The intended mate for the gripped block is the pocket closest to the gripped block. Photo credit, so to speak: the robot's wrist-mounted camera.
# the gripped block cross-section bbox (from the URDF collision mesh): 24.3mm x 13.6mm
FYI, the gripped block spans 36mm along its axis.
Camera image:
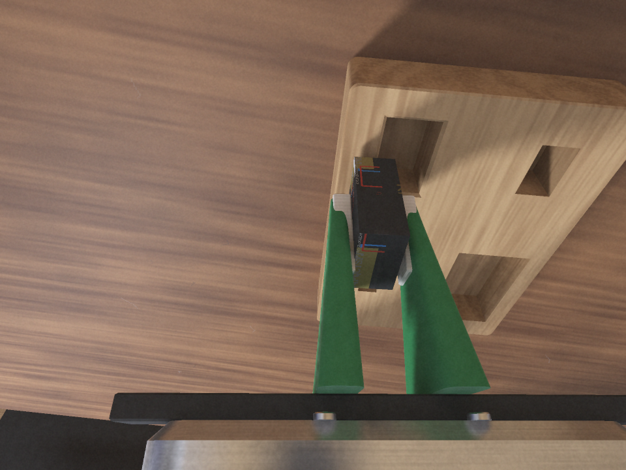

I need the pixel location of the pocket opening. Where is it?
(404, 160)

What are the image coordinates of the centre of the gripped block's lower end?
(369, 186)

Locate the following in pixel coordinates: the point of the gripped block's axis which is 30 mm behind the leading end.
(375, 249)

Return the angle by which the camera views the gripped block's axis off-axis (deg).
39°

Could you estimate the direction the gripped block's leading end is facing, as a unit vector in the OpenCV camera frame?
[0.04, -0.72, 0.70]

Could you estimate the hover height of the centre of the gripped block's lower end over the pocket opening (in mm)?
2.3 mm

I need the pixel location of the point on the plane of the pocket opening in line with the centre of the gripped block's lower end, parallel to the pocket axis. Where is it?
(368, 182)

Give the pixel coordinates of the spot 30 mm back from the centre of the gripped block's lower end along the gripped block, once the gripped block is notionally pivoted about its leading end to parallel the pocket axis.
(375, 247)

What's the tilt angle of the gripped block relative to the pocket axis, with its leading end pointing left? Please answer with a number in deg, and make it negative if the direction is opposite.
0

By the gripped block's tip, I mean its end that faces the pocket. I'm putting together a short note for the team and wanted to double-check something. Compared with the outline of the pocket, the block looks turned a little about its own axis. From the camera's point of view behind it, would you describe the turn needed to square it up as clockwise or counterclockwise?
Clockwise

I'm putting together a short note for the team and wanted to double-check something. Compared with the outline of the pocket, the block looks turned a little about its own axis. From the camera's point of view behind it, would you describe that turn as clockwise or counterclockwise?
Counterclockwise

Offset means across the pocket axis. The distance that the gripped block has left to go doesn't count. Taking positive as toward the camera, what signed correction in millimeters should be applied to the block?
+6.6 mm

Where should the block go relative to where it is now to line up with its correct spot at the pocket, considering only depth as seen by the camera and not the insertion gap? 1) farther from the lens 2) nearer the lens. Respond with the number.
2
